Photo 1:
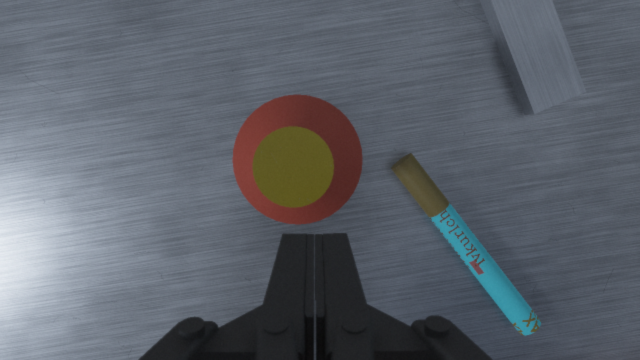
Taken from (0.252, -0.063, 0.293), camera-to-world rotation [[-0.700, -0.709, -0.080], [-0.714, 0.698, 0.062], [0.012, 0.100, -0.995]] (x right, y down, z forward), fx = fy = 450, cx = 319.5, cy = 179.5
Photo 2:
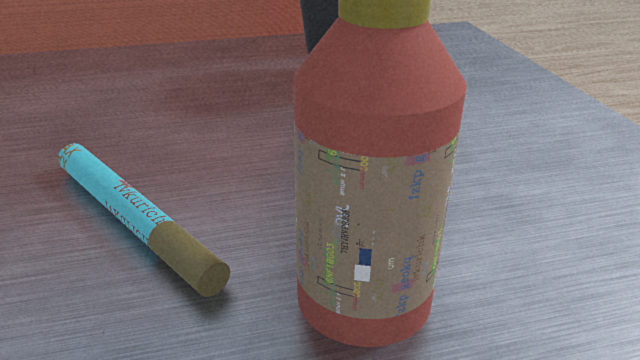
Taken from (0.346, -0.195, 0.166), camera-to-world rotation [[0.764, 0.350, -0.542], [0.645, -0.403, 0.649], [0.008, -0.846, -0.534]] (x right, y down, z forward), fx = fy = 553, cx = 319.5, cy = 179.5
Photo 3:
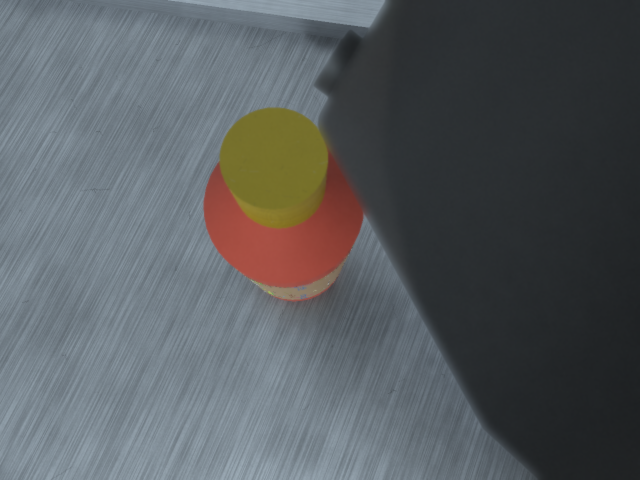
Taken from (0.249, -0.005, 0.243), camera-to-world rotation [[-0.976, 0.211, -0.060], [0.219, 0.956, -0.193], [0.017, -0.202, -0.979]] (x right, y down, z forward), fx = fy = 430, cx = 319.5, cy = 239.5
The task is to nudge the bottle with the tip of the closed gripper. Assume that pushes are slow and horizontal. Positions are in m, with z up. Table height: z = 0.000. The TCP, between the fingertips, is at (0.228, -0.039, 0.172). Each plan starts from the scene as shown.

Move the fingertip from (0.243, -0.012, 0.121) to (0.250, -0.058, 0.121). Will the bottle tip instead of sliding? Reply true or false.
true

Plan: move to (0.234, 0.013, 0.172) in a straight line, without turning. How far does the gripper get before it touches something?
All the way
